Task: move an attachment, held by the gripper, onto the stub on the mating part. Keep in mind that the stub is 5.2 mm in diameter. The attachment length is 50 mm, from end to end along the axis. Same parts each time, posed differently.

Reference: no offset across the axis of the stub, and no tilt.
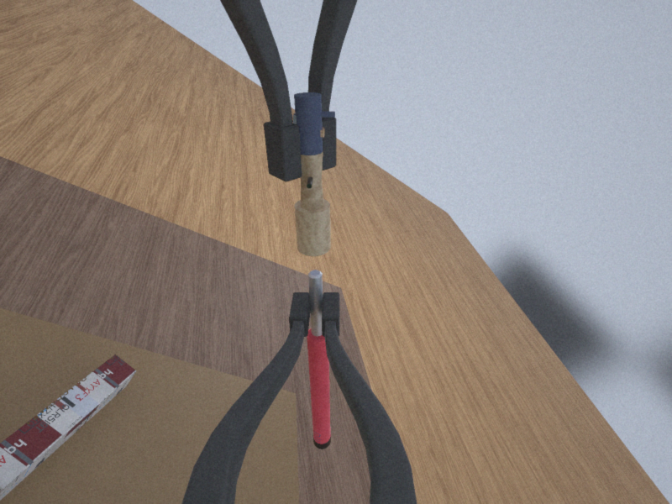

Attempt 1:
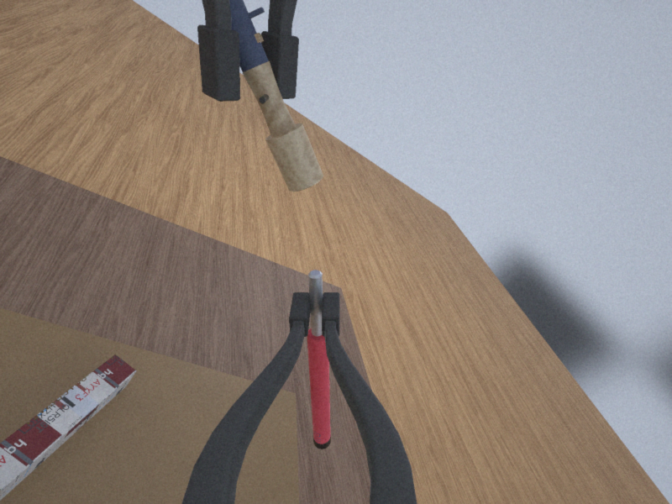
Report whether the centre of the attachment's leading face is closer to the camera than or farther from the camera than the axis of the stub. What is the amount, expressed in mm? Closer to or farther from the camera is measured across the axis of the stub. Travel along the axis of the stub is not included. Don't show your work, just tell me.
1.0 mm closer
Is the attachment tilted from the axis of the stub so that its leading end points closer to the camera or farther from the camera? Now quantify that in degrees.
3.9° closer
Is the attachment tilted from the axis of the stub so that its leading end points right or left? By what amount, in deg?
20.2° right

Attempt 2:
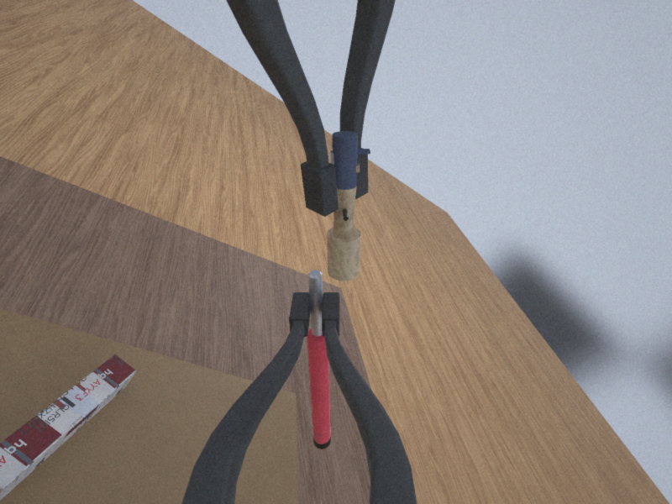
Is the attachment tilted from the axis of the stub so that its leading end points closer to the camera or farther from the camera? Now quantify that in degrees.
0.0°
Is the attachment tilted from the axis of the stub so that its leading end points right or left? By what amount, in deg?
0.0°

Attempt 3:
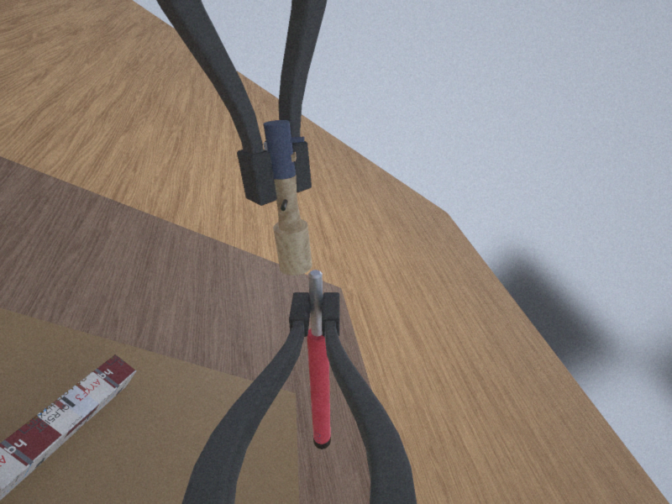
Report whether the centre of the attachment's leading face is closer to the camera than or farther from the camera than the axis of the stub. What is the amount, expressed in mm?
0.5 mm closer
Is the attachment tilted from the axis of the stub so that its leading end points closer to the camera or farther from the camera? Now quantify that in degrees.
2.5° closer
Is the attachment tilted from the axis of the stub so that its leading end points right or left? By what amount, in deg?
2.9° right

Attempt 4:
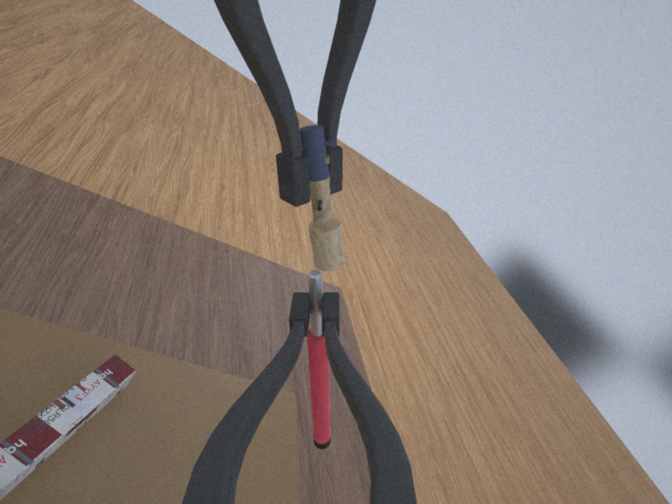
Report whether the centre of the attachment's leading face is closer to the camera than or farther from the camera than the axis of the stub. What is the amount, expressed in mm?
4.9 mm farther
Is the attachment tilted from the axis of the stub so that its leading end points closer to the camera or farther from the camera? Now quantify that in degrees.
1.3° closer
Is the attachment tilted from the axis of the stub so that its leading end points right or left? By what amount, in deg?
5.9° right

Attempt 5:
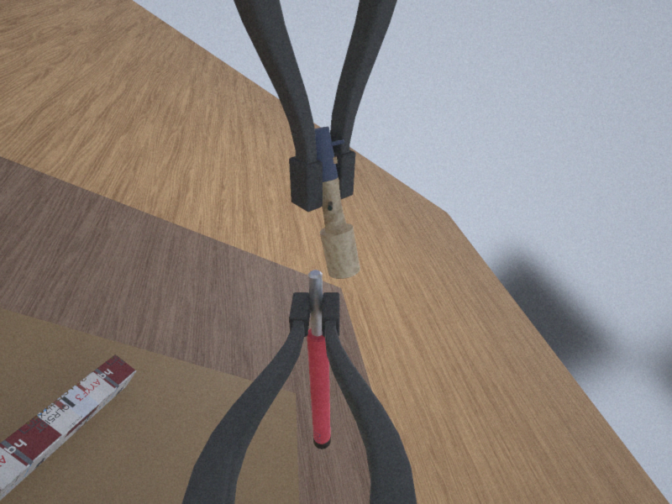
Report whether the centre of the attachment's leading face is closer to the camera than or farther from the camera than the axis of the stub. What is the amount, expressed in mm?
1.6 mm closer
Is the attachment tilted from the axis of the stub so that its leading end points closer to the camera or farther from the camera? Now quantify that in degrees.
9.9° closer
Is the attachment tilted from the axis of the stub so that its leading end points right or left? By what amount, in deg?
10.0° right

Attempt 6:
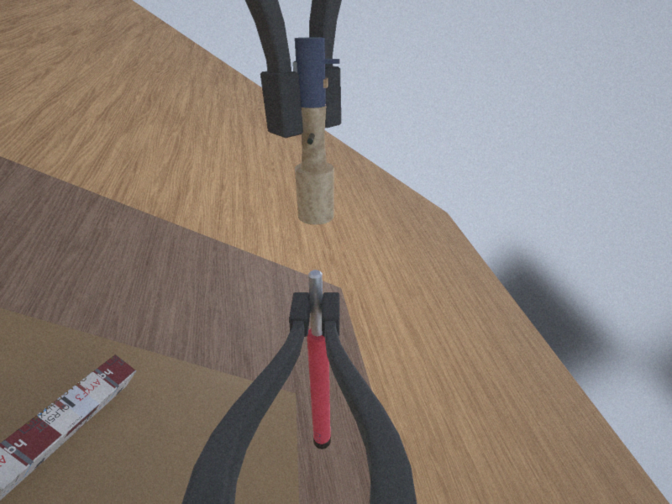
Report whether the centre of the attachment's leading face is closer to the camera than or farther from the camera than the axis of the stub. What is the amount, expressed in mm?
2.3 mm closer
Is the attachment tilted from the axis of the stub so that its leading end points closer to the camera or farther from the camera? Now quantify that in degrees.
0.0°
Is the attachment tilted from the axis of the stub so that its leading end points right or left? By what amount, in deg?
0.0°

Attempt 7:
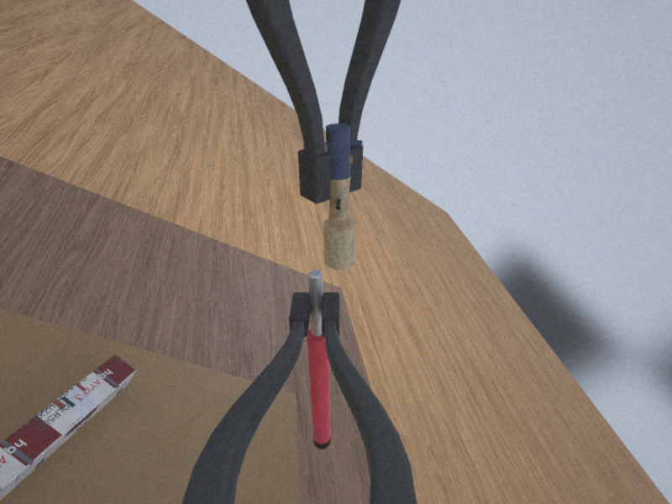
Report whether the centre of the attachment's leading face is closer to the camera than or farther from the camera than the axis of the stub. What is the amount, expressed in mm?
5.4 mm farther
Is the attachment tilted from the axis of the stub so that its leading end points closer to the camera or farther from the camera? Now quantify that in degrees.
0.3° closer
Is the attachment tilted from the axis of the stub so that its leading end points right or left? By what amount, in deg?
1.0° right
